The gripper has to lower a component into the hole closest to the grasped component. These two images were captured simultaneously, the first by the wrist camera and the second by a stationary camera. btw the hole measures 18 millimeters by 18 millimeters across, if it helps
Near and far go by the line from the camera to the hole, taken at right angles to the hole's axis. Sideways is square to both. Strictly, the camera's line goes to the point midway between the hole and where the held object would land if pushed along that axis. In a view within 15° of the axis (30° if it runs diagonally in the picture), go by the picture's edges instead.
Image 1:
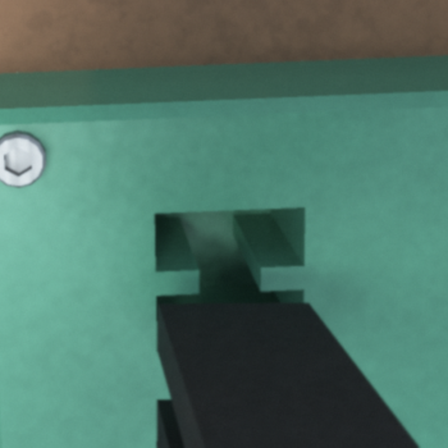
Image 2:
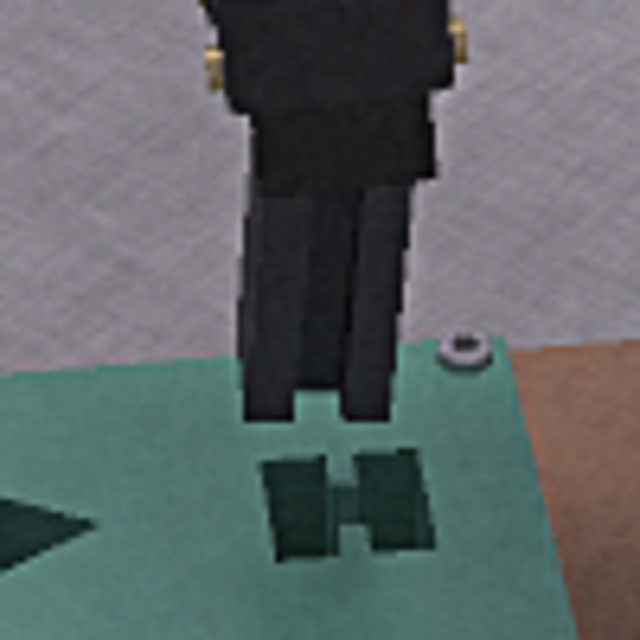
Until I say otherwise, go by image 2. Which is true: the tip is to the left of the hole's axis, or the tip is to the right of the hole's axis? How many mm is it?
3.7 mm left
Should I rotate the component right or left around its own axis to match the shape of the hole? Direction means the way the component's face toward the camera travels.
right
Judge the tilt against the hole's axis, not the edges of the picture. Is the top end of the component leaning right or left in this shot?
Right.
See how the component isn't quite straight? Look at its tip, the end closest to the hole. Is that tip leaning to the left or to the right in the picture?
Left
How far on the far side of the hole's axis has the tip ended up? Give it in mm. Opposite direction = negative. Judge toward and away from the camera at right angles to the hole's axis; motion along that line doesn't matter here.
2.3
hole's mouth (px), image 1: (229, 280)
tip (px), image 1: (231, 375)
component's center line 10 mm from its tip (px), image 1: (252, 420)
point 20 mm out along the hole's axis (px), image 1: (265, 363)
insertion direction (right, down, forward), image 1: [-0.01, -0.22, 0.98]
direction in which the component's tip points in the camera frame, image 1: [-0.02, -0.13, 0.99]
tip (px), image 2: (312, 378)
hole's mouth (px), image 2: (347, 504)
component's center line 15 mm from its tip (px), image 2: (322, 268)
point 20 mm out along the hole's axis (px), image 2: (345, 361)
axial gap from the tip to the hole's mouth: 16.0 mm
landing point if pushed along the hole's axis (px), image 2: (314, 491)
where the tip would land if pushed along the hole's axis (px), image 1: (208, 308)
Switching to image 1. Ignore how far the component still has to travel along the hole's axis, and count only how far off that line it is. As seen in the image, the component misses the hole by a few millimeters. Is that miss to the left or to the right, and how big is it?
To the left, 3.7 mm
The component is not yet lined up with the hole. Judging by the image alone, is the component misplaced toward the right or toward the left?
Toward the left
